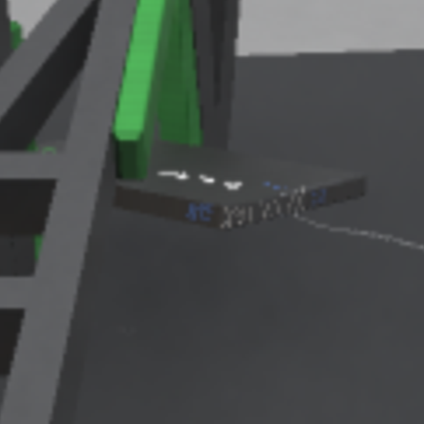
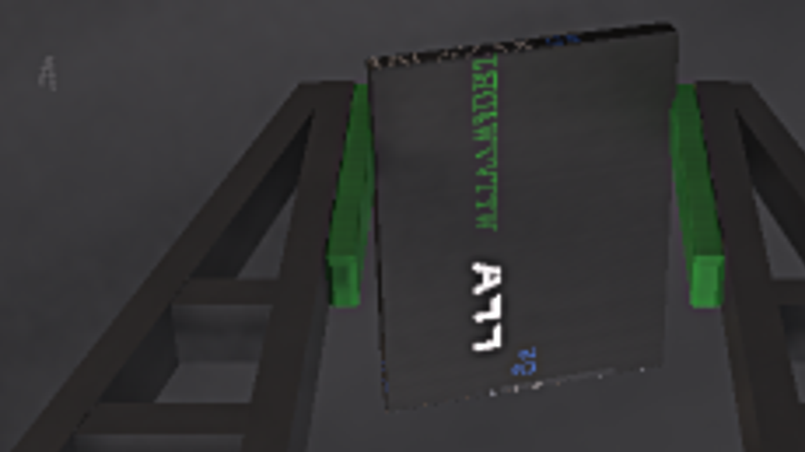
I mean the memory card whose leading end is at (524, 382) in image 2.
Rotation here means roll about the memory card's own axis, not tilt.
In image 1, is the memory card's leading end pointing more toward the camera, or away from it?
toward
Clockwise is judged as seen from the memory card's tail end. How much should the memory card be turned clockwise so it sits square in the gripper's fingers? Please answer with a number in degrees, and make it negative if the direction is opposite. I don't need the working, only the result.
15
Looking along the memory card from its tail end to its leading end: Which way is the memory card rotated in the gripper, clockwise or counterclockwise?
counterclockwise
